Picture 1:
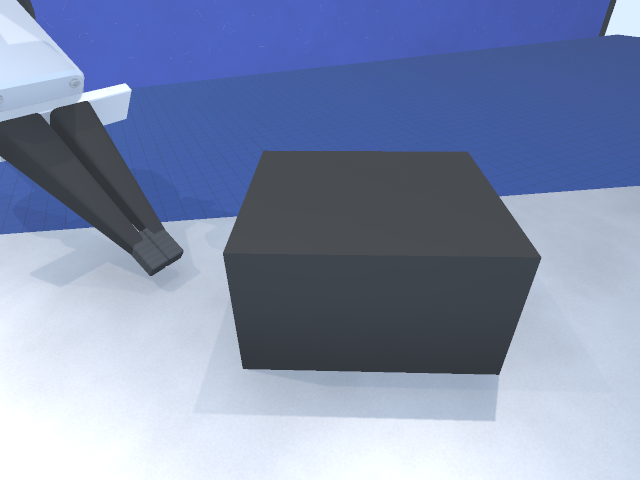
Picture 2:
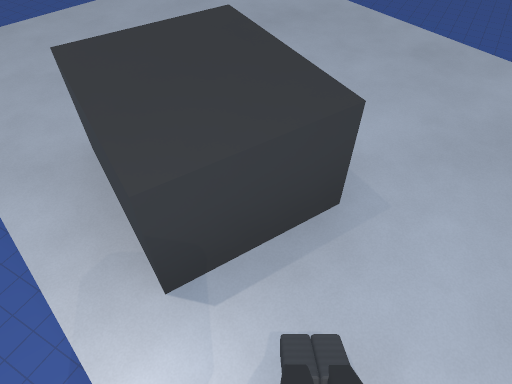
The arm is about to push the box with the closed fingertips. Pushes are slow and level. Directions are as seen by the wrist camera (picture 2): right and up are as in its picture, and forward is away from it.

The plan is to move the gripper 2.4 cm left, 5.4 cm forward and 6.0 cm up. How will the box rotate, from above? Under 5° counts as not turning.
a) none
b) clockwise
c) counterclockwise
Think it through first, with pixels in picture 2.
The push goes from [309, 344] to [238, 162].
In picture 2, it goes mostly up.
The center of mass is at [201, 129]. Projected to the push's height, it's at [205, 159].
The push's line passes right of the center of mass.
Pushing up, right of the center of mass, turns it counterclockwise.
Answer: c
